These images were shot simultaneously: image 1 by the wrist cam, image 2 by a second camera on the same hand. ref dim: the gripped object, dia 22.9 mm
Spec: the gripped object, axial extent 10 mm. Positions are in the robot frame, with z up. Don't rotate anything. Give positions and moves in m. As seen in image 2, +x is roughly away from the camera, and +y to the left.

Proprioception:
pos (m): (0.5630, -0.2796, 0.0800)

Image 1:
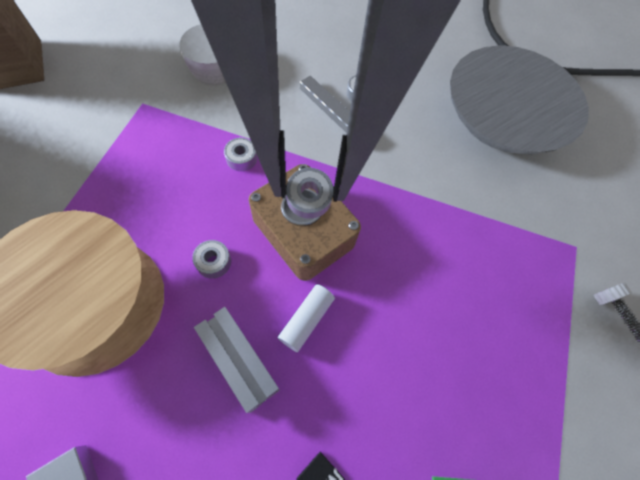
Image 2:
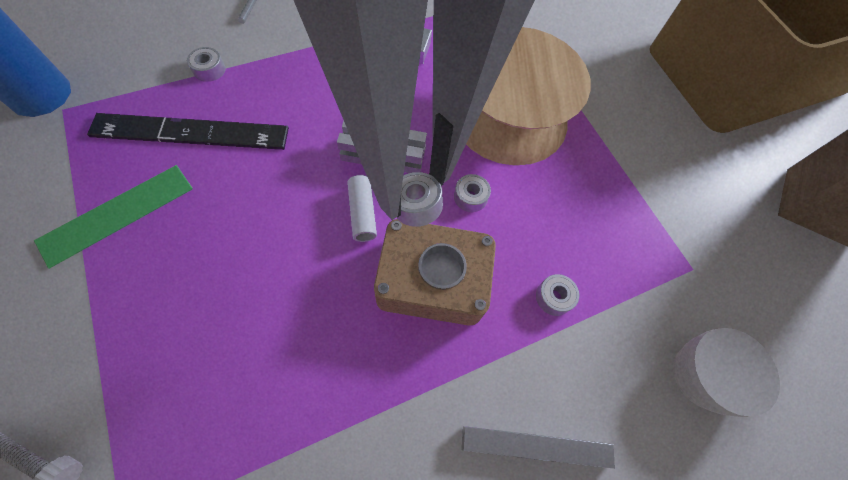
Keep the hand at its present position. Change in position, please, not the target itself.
(0.0000, 0.0000, 0.0000)
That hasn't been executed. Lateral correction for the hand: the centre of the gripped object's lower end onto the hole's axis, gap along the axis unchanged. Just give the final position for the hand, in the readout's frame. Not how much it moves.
(0.5536, -0.2968, 0.0800)
